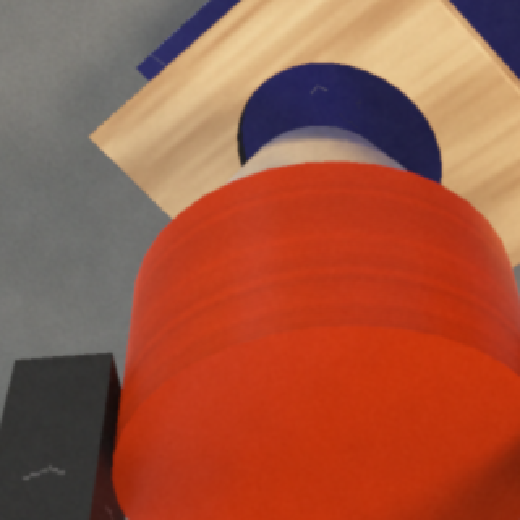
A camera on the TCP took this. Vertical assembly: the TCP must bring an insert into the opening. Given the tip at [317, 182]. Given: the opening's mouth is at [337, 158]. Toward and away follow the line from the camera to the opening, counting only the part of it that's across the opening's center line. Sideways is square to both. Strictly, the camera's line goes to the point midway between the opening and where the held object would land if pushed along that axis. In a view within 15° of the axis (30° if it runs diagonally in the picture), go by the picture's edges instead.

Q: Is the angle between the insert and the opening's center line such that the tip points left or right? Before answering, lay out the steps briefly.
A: Tip at [317, 182]
30 mm back along its center line: [327, 339]
If it were straight, that would be at [247, 310]
The difference has a component of 84.6 px right
At about 8.05 px/mm, that's 84.6 / 8.05 = 10.5 mm
Its back end leans asin(10.5 / 30) = 20° that way, so its tip points left
Final answer: Left

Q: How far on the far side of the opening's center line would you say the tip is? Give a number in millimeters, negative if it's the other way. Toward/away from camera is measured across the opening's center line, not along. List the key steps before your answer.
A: Tip at [317, 182], opening at [337, 158]
Gap along the axis ≈ 3.8 mm
Pushed straight in, it lands at [324, 169]
Its miss has a component of 15.5 px away from the camera
Scale that way ≈ 5.46 px/mm
Offset = 15.5 / 5.46 = 2.8 mm
Final answer: 2.8
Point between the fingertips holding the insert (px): [330, 378]
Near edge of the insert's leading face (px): [345, 129]
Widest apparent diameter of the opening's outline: 213 px
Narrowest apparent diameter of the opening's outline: 174 px
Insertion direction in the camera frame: [0.26, -0.48, 0.84]
